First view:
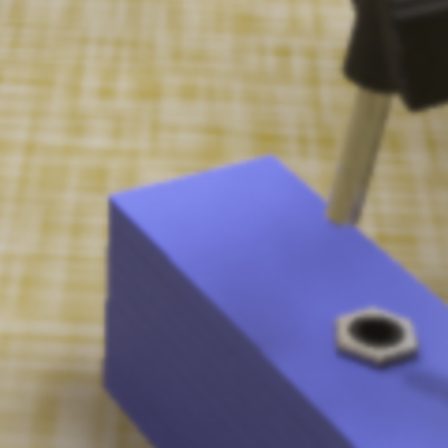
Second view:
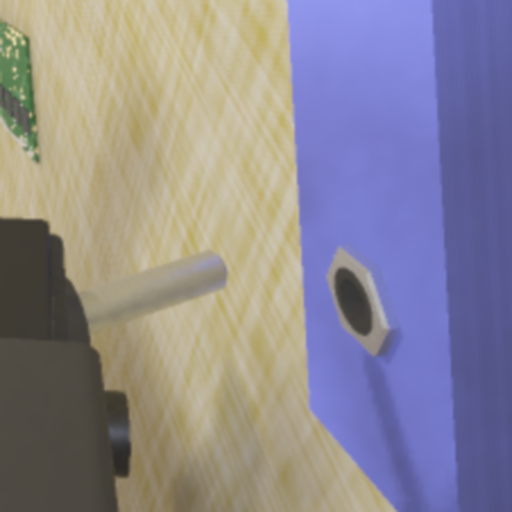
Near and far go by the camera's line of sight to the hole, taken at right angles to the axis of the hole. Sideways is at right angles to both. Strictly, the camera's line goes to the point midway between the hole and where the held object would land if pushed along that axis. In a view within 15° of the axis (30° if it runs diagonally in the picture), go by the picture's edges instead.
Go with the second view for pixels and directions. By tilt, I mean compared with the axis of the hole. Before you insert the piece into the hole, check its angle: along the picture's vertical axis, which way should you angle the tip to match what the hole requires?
Down
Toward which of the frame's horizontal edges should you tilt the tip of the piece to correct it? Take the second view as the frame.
Toward the bottom edge
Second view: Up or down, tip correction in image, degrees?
Down 5.7°
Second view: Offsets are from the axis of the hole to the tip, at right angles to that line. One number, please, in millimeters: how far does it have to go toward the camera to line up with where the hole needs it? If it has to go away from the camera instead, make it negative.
+1 mm
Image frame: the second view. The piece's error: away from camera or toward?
Away from the camera.
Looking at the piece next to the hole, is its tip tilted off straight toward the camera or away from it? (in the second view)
Its tip is tilted off away from the camera.
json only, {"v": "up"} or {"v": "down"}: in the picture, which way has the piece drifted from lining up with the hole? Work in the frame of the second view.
{"v": "up"}
